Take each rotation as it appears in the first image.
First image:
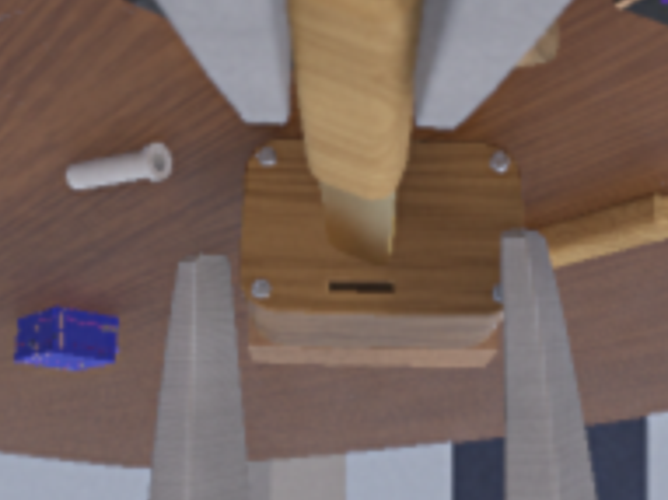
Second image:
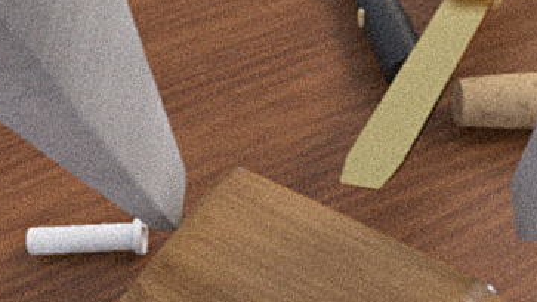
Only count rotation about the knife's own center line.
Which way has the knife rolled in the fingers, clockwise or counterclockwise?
Clockwise
